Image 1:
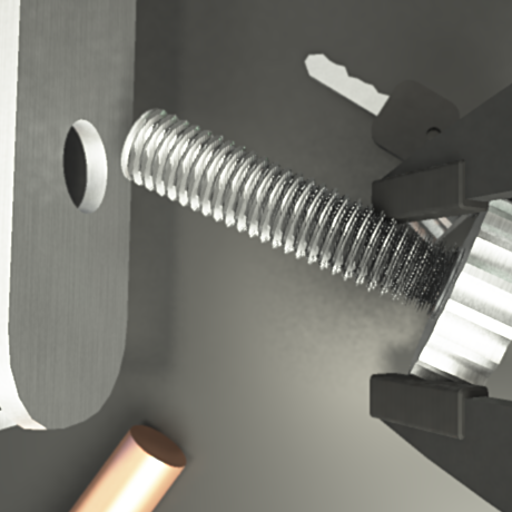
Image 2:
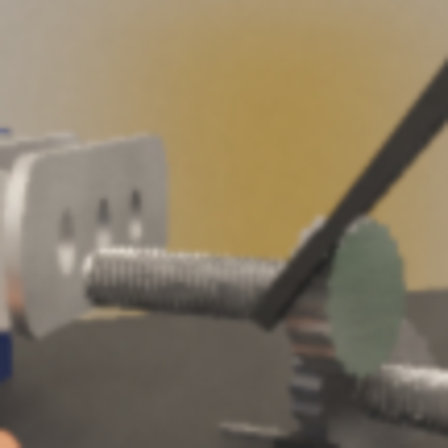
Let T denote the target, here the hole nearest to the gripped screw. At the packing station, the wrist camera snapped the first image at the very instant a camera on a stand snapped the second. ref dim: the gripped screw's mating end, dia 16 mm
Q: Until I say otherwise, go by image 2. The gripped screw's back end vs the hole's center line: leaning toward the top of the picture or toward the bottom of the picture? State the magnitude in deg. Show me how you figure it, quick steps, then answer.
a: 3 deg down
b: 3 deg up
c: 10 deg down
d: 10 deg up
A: Tip at x=98, y=277
50 mm back along its center line: x=263, y=290
If it were straight, that would be at x=292, y=280
The difference has a component of 9.3 px toward the bottom of the picture
At about 4.01 px/mm, that's 9.3 / 4.01 = 2.3 mm
Its back end leans asin(2.3 / 50) = 3° that way, so its tip points toward the top of the picture
Answer: a
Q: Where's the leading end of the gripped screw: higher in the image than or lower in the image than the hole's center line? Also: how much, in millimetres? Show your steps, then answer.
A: Tip at x=98, y=277, hole at x=66, y=242
Gap along the axis ≈ 6.9 mm
Pushed straight in, it lands at x=72, y=277
Its miss has a component of 34.7 px toward the bottom of the picture
Scale that way ≈ 3.91 px/mm
Offset = 34.7 / 3.91 = 8.9 mm
Answer: 8.9 mm lower
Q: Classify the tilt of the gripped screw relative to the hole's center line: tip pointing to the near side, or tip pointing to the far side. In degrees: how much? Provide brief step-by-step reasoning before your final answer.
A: If it were straight, the gripped screw would be seen about 78° from end-on
It's seen about 54° from end-on
Its back end leans 78 - 54 = 24° to the near side, so its tip points to the far side
Answer: 24 deg to the far side
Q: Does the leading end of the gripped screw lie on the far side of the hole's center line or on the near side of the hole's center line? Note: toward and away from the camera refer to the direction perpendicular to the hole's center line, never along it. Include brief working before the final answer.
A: Image 2: tip at x=98, y=277, hole at x=66, y=242
Image 1: tip at x=142, y=143, hole at x=86, y=167
Let g be the gap along the axis, d the offset away from image 2's camera, and s the offset downward in image 2
s ≈ 8.9 mm
In image 2 it looks 8.4 mm out along the axis: 0.98 g + 0.22 d = 8.4
In image 1 it looks -4.6 mm across the axis (down is positive): -0.96 d + 0.29 s = -4.6
Solving: g = 6.9 mm, d = 7.5 mm
Answer: Far side
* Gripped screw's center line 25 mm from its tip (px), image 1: x=253, y=194
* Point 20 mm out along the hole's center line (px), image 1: x=190, y=166
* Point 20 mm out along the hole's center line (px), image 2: x=144, y=243
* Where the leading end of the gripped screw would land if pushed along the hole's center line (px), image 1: x=109, y=143
